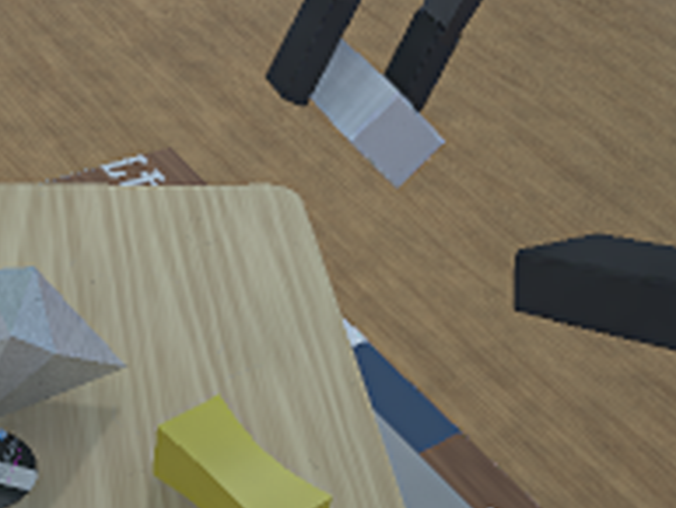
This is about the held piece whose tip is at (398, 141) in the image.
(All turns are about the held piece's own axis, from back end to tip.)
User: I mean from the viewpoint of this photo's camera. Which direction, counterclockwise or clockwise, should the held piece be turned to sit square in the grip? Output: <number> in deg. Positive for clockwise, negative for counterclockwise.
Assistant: -21

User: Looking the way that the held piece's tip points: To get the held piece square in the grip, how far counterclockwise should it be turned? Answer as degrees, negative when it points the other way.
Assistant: -21

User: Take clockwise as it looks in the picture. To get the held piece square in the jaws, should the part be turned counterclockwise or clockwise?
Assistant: counterclockwise

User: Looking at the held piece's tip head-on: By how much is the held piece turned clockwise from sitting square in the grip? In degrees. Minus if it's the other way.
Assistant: 21
